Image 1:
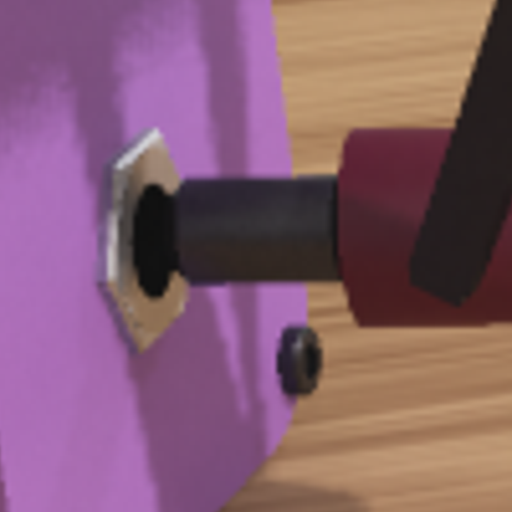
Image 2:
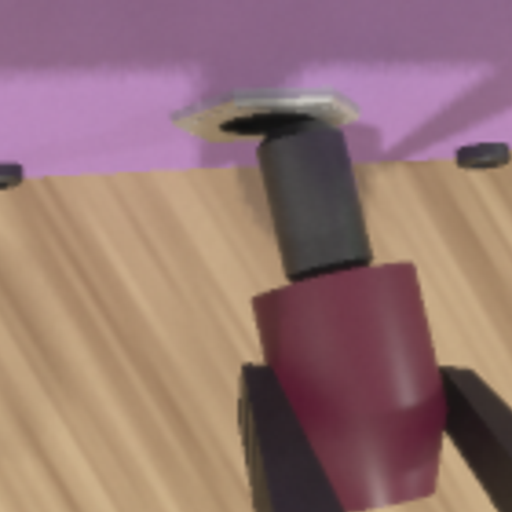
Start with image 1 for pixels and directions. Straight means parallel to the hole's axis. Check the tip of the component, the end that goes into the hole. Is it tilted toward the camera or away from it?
Toward the camera
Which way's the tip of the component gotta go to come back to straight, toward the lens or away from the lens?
Away
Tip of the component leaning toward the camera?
Yes
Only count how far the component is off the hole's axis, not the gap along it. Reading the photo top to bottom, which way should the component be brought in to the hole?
Toward the bottom
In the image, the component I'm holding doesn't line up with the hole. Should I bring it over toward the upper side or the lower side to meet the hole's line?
lower
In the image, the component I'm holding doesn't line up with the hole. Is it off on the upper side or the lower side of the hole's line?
upper
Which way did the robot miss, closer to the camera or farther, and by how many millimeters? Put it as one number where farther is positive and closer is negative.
+2 mm
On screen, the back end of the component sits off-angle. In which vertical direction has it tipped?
Up
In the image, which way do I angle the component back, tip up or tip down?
Tip up
